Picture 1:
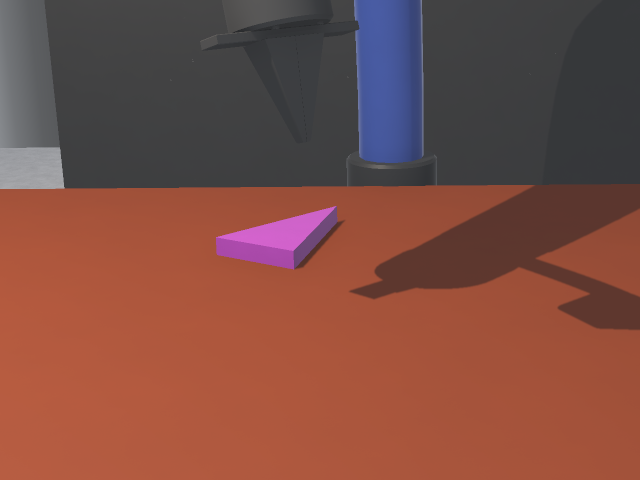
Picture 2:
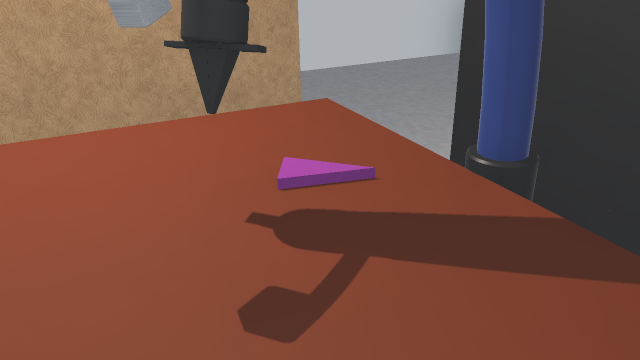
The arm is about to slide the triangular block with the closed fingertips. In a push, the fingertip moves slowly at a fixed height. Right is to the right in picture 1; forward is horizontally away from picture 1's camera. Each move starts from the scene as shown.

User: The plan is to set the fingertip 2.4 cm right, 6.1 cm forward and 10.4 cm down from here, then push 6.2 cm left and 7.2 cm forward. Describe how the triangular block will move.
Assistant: It slides, and turns clockwise by about 45° (seen from above).

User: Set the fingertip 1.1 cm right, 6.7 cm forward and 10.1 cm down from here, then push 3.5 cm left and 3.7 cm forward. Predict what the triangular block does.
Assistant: It slides, and turns clockwise by about 25° (seen from above).

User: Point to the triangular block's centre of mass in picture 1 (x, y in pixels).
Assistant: (284, 238)

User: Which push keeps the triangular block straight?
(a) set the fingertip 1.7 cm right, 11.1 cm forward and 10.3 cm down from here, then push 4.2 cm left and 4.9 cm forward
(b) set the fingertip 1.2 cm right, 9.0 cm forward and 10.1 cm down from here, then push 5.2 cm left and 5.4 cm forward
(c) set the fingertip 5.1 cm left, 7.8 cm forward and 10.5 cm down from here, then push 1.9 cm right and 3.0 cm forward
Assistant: (c)

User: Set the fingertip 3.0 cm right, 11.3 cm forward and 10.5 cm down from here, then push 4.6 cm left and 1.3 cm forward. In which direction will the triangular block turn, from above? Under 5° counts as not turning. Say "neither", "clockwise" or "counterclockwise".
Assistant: neither

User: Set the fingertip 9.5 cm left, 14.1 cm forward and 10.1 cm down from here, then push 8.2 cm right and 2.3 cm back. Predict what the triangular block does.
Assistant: It slides, and turns counterclockwise by about 25° (seen from above).

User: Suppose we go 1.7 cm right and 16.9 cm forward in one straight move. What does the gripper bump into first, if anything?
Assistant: Nothing

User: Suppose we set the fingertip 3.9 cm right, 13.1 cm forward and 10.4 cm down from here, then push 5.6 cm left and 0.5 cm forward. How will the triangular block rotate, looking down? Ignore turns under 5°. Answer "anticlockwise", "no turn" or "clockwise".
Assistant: anticlockwise

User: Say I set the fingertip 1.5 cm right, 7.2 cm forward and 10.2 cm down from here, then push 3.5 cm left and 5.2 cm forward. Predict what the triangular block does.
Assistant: It slides, and turns clockwise by about 20° (seen from above).

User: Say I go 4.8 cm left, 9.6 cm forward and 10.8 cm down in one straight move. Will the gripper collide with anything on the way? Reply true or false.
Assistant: true

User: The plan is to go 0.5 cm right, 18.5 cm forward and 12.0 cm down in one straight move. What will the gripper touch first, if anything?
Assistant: The triangular block

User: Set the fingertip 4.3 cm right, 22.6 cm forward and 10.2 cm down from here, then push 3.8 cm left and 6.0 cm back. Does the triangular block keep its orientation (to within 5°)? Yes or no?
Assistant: Yes
